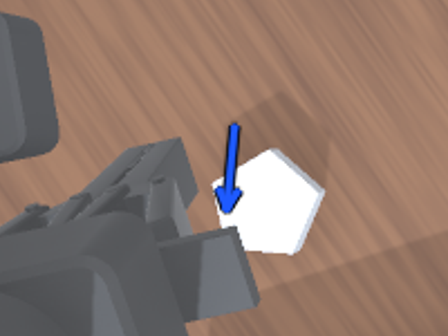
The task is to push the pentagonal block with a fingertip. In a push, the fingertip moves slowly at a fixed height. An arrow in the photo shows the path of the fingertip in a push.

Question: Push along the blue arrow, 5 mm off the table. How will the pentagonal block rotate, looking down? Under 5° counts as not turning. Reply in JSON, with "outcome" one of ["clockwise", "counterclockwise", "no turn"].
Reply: {"outcome": "counterclockwise"}
